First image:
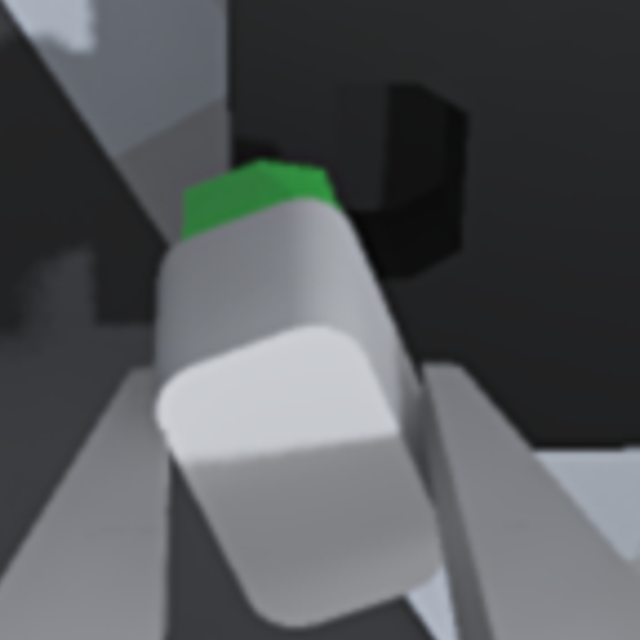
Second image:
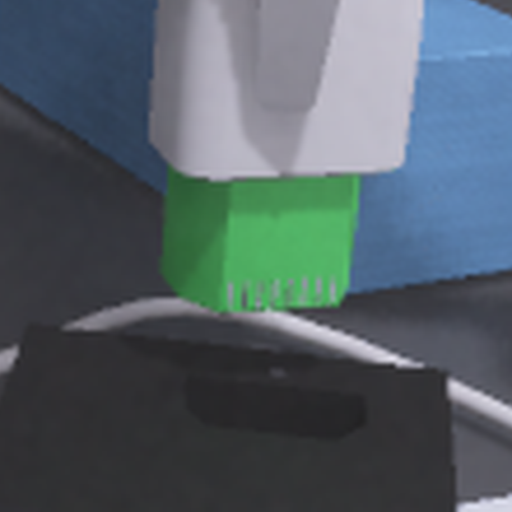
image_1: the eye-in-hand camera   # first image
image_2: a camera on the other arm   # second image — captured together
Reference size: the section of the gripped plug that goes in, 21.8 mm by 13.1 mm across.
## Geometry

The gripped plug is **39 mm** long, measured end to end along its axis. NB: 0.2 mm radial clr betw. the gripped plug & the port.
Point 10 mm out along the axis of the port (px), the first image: (409, 226)
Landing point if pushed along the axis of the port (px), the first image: (284, 213)
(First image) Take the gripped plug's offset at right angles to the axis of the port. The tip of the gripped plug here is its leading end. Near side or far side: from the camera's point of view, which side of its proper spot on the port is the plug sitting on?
Far side
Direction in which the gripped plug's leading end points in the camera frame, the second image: [-0.04, 0.86, 0.51]
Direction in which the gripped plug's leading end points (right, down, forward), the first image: [-0.01, -0.47, 0.88]
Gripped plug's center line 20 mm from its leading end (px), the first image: (296, 362)
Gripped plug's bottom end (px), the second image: (261, 289)
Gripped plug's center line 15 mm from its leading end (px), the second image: (273, 171)
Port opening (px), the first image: (399, 184)
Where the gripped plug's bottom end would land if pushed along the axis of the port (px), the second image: (251, 365)
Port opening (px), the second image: (273, 408)
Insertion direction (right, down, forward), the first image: [-0.02, -0.45, 0.89]
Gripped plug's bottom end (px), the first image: (289, 257)
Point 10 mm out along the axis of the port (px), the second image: (283, 331)
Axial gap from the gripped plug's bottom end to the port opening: 10.1 mm
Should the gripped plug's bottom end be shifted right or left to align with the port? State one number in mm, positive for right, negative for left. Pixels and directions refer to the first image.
+12.1
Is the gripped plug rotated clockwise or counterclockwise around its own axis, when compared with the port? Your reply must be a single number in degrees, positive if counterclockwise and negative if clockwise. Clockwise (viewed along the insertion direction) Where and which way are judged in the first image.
+23
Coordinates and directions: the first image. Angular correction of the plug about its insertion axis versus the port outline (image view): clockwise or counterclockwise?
clockwise
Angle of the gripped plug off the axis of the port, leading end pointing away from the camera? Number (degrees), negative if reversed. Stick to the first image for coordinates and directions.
-1
